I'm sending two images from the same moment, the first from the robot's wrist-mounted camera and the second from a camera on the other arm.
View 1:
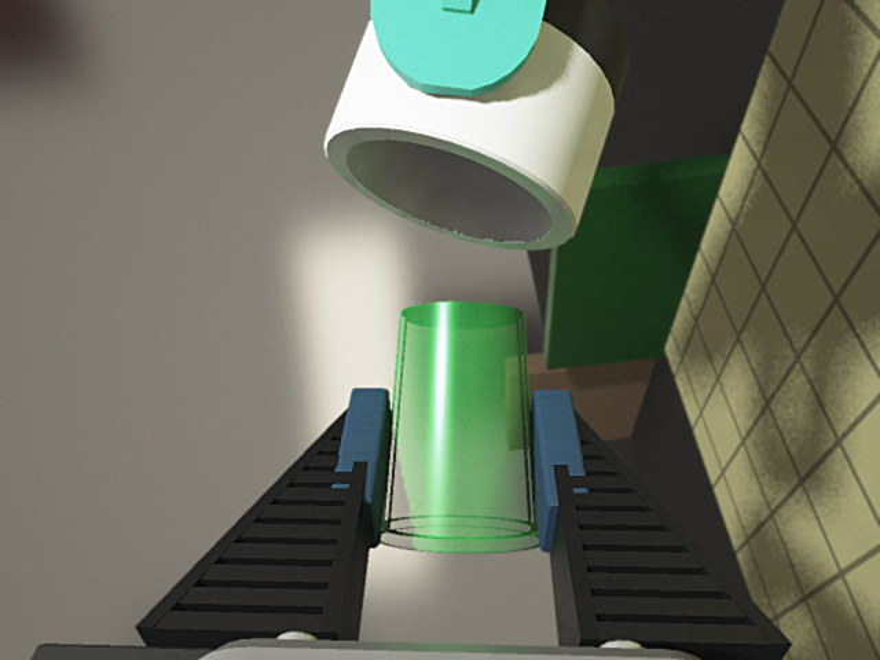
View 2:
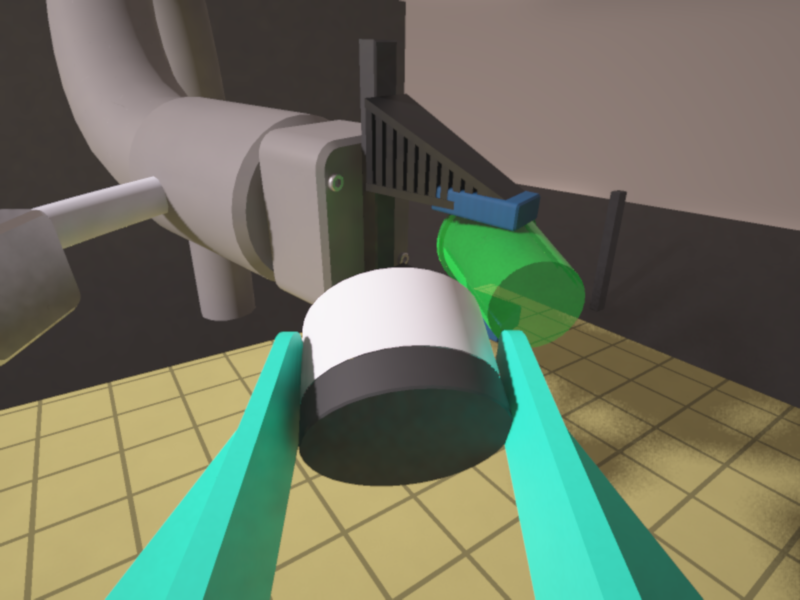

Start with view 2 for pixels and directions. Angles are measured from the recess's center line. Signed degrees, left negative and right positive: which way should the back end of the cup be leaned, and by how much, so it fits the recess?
+6°
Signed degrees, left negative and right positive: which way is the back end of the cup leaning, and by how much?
-6°
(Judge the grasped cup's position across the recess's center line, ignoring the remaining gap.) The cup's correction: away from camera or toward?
Toward the camera.
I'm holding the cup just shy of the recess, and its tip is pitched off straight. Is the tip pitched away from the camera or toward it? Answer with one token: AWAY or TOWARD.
TOWARD
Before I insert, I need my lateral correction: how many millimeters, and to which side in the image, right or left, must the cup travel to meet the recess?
30.2 mm, left
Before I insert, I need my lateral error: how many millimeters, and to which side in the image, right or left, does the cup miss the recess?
30.2 mm, right
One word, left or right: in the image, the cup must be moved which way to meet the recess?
left
